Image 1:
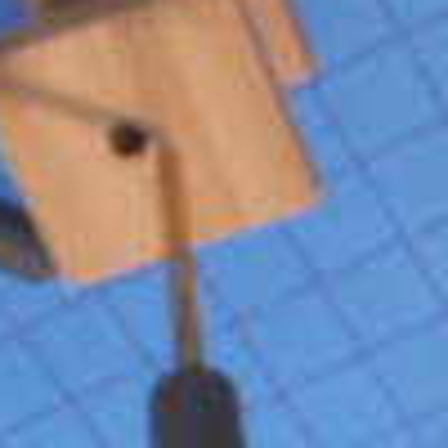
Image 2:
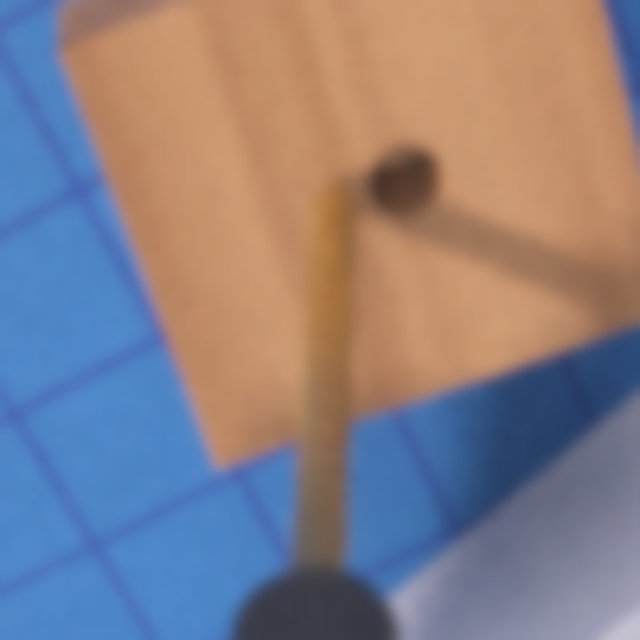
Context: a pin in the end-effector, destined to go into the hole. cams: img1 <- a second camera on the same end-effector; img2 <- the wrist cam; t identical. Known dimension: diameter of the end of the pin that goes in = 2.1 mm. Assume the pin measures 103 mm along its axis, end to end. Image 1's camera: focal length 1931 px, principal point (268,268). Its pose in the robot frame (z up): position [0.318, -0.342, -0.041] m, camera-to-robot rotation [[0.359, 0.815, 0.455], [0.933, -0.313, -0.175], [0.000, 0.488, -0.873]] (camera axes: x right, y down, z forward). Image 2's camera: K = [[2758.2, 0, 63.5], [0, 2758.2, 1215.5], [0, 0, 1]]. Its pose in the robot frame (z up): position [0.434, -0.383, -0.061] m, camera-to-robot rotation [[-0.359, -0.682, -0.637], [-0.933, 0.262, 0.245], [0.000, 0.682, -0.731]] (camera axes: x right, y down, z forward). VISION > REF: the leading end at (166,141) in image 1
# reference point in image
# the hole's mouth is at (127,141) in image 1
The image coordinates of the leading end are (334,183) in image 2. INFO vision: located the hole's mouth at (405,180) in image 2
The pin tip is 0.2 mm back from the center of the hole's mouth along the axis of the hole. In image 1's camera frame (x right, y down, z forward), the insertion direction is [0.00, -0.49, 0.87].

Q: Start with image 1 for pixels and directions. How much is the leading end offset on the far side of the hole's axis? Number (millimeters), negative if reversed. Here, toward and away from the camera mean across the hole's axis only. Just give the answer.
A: -0.5
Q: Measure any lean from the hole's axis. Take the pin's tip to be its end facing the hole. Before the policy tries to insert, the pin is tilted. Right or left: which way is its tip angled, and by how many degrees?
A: Left, 5 degrees
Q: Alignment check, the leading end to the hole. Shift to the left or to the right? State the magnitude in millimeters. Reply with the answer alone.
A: left, 3.3 mm
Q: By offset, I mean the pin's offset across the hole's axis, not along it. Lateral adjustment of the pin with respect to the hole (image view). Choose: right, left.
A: Left
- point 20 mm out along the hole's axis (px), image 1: (110,255)
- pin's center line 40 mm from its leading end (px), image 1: (192,398)
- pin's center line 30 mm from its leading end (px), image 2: (321,498)
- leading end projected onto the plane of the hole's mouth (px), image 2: (334,182)
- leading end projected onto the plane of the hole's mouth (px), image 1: (166,140)
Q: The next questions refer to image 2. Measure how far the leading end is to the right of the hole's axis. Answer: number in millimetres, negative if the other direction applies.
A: -3.2
